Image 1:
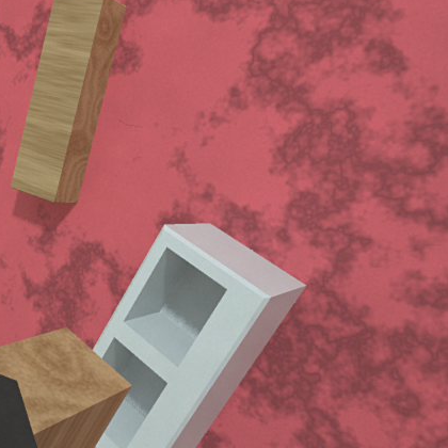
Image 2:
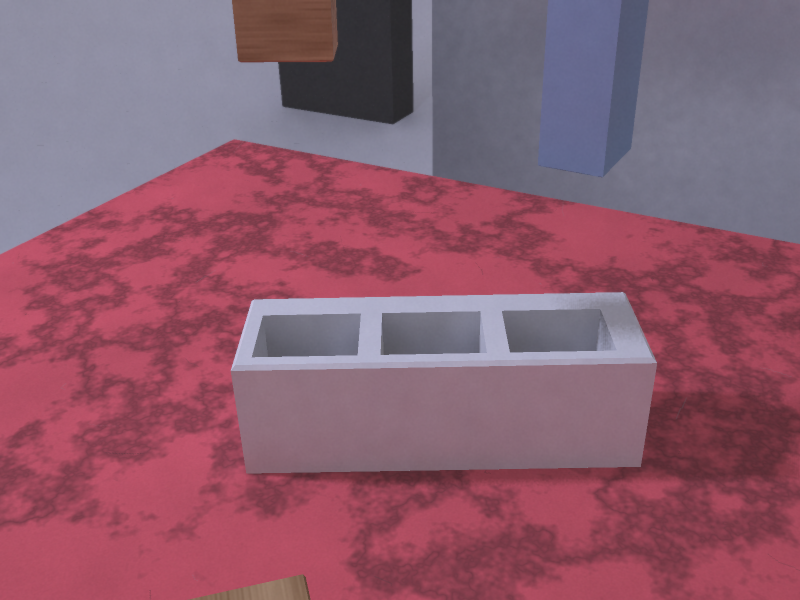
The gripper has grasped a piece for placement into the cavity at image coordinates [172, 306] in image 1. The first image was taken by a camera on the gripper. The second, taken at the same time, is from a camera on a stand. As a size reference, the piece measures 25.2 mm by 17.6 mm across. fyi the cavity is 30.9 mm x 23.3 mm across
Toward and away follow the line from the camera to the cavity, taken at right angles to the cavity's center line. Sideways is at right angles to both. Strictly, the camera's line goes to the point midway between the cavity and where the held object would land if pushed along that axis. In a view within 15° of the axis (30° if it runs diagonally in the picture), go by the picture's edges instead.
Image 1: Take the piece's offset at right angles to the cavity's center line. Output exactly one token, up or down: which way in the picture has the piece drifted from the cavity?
down
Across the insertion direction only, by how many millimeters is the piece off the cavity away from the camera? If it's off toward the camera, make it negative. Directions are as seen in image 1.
-10 mm
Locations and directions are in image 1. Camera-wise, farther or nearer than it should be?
Nearer
